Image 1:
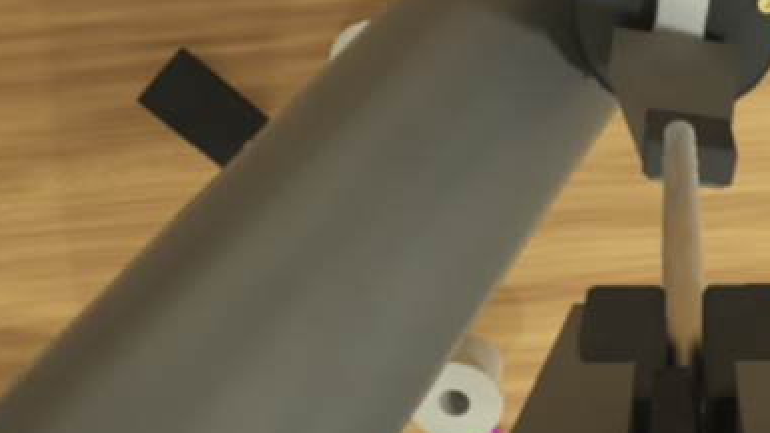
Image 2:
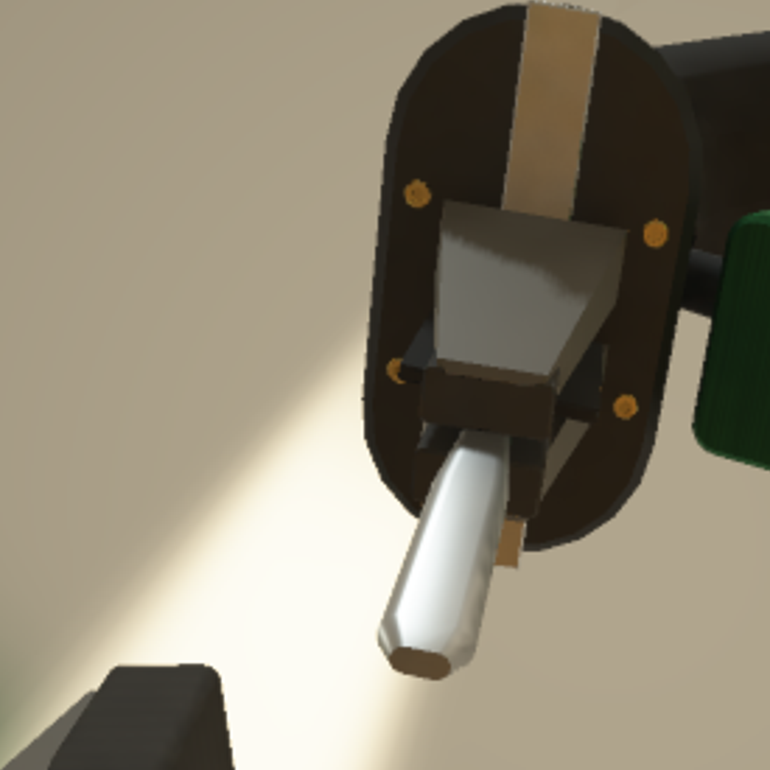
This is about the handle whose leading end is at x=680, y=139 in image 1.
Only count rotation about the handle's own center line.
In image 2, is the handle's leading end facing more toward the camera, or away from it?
Toward
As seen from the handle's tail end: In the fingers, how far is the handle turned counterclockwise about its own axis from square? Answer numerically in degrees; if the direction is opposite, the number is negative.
4
